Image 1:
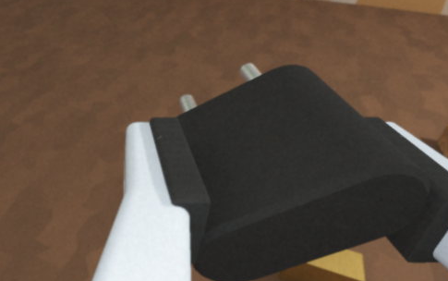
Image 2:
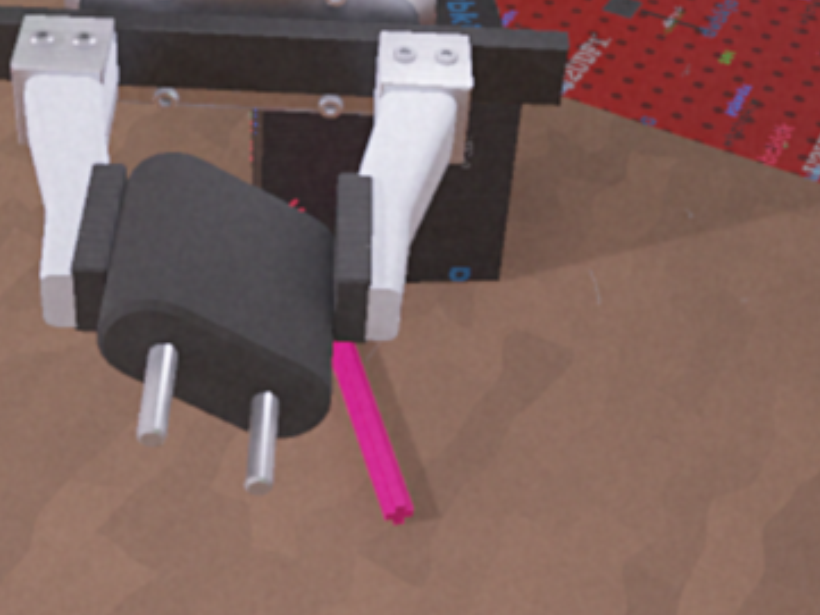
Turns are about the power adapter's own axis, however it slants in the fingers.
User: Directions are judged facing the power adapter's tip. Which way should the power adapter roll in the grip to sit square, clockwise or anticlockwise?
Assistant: Anticlockwise
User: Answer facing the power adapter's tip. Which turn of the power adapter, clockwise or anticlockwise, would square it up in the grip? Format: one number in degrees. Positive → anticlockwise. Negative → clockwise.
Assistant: 31
